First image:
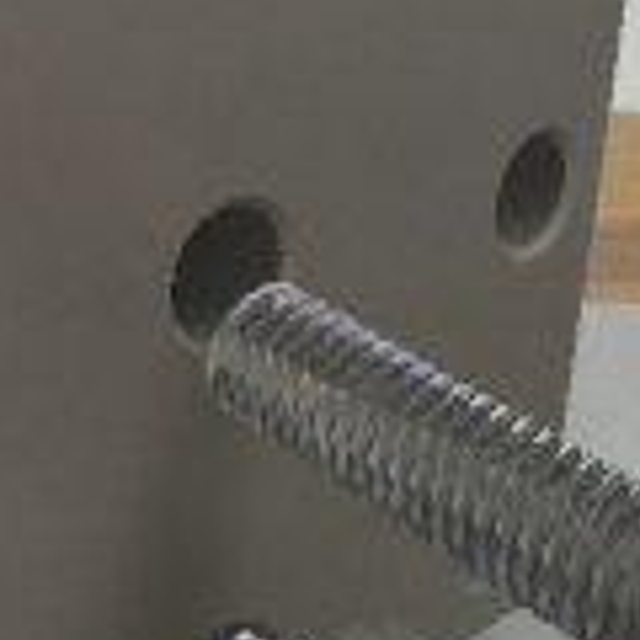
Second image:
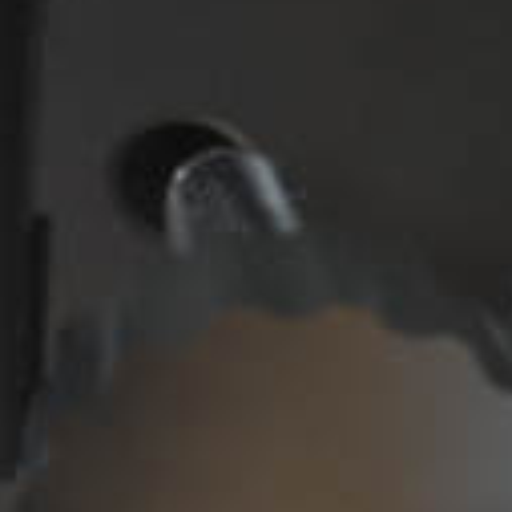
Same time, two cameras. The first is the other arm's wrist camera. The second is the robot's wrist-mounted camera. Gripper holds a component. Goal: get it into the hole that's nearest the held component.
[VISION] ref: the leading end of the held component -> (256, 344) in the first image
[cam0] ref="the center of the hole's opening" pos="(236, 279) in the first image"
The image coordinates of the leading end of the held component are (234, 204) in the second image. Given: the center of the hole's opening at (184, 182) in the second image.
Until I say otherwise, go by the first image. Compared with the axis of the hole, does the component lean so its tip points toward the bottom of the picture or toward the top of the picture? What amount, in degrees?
Up, 5 degrees

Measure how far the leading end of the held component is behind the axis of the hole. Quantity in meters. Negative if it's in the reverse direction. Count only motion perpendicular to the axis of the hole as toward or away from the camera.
0.0026

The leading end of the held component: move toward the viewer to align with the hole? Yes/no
Yes

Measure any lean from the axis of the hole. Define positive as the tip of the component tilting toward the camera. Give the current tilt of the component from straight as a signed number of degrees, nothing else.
3

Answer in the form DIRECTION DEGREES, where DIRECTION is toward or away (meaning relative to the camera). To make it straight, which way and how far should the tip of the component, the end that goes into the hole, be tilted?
away 3

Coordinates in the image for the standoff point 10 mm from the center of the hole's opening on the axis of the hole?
(299, 306)

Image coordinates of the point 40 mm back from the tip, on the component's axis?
(543, 521)

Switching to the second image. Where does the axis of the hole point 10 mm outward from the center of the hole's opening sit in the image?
(177, 204)

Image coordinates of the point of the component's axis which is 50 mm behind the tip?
(269, 374)

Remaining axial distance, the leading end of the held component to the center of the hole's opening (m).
0.0043 m

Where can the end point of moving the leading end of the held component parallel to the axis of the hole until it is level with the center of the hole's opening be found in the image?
(236, 194)

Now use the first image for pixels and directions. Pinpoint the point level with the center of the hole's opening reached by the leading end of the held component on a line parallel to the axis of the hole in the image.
(231, 333)

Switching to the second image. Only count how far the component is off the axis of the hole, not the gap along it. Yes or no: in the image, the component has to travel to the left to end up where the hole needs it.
Yes

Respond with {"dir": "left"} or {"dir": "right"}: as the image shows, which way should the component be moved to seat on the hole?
{"dir": "left"}
